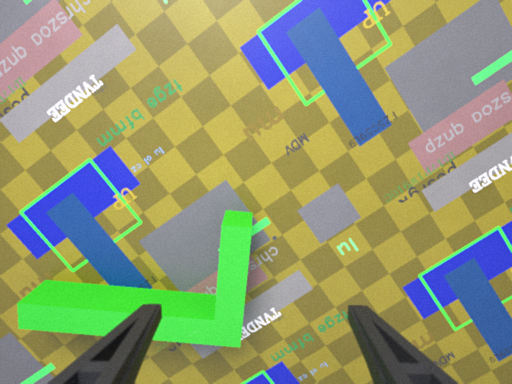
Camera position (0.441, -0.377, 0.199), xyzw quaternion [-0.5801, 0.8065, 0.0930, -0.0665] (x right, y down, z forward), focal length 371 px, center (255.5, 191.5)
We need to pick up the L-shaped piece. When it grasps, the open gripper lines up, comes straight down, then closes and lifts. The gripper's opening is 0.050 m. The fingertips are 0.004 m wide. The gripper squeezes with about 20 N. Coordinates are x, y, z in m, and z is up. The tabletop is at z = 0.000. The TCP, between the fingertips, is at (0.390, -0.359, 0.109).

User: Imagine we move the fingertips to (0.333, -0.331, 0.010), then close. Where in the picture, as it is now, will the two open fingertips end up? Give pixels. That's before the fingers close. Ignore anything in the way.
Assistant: (196, 315) and (284, 315)

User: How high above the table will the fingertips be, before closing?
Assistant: 0.010 m

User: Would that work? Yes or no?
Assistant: No

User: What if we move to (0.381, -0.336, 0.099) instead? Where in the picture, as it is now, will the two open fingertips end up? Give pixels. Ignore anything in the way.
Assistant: (110, 339) and (274, 340)

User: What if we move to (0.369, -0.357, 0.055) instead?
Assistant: (207, 286) and (326, 286)

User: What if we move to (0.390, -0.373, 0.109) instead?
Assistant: (210, 295) and (398, 296)

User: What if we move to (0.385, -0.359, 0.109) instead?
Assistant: (167, 323) and (351, 324)

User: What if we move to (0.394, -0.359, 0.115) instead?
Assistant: (150, 309) and (348, 310)

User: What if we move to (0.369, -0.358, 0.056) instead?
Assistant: (208, 285) and (327, 285)
